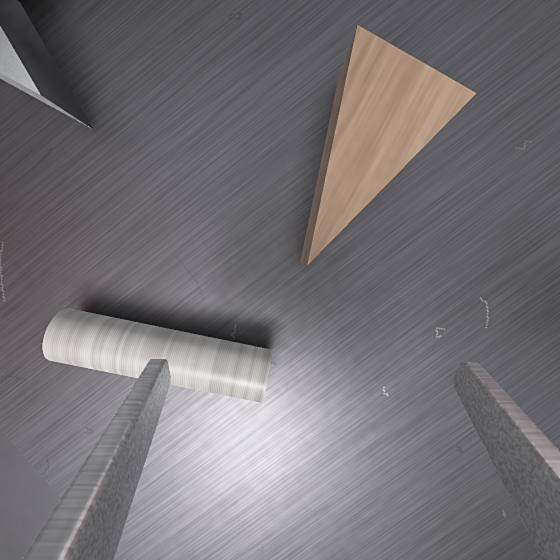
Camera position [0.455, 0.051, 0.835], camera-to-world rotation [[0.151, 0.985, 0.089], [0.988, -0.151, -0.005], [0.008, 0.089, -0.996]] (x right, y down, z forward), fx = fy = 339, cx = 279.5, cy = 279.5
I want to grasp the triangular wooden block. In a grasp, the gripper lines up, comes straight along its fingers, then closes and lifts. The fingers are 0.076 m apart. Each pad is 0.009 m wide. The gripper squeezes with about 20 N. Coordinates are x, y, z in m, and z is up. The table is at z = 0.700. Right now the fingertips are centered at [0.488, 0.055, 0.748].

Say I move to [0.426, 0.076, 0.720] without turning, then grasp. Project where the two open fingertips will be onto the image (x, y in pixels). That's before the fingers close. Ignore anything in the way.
[222, 149] and [452, 152]

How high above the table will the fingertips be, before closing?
0.020 m

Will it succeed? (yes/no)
yes

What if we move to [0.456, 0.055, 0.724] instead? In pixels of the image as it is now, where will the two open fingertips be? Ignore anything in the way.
[174, 247] and [406, 251]

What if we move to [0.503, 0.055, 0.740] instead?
[187, 408] and [446, 411]

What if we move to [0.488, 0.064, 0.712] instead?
[224, 331] and [428, 333]

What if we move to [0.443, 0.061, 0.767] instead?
[124, 176] and [508, 182]
